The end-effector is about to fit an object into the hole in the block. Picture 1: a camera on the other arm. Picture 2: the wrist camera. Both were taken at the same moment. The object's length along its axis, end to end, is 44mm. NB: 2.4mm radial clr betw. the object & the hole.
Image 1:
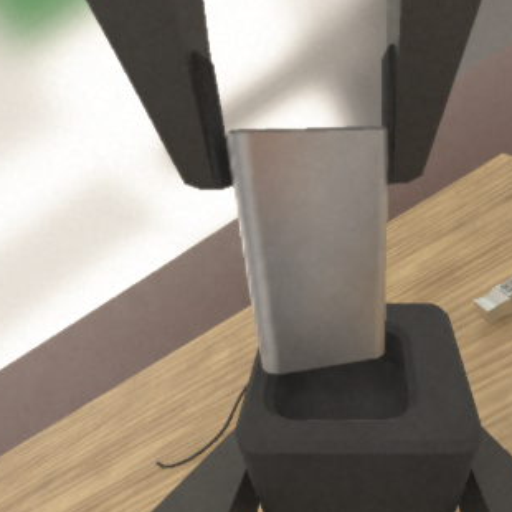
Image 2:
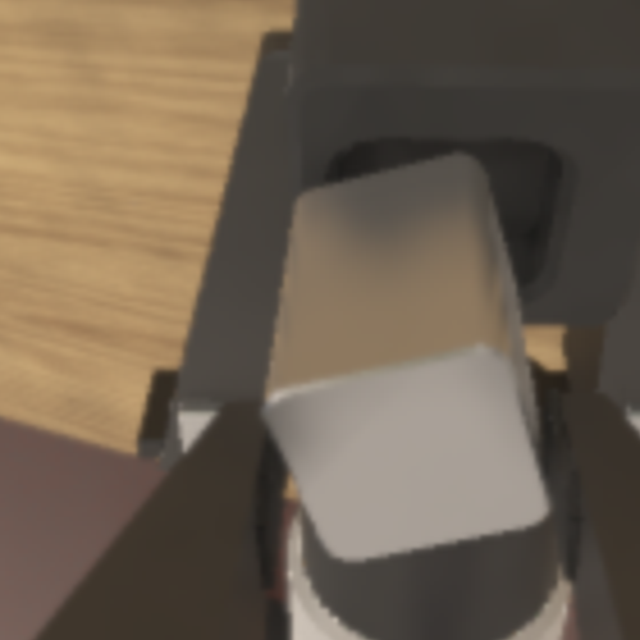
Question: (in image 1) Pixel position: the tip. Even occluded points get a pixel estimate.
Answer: [316, 341]
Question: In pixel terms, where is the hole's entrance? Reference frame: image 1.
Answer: [341, 364]
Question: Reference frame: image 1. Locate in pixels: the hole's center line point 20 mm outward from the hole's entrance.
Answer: [338, 296]
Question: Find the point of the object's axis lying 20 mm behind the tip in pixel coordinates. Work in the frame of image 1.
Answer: [309, 259]
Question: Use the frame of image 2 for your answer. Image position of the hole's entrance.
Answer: [447, 229]
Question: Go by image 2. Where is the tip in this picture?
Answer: [408, 250]
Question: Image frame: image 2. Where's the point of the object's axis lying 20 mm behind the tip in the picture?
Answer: [409, 333]
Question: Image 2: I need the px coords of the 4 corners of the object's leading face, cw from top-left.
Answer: [292, 196], [475, 150], [516, 301], [348, 340]
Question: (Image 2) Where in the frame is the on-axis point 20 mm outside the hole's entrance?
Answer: [453, 333]
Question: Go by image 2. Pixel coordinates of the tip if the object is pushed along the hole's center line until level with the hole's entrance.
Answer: [407, 221]
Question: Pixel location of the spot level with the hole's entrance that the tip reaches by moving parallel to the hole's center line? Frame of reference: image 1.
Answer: [318, 360]
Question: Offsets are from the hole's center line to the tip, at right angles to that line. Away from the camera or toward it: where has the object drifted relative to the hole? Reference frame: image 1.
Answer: Away from it
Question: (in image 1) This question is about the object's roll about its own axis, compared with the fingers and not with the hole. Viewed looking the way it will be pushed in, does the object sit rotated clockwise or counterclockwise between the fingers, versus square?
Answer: counterclockwise
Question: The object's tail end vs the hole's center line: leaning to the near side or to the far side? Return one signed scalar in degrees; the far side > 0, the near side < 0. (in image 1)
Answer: 14
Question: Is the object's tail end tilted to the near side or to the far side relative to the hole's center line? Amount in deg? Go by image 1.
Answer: 14° to the far side
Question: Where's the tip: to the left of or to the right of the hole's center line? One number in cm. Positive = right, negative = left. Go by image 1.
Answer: -0.59
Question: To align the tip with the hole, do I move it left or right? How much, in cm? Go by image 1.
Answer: 0.59 cm right
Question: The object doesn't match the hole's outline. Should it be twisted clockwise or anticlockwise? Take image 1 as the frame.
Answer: clockwise
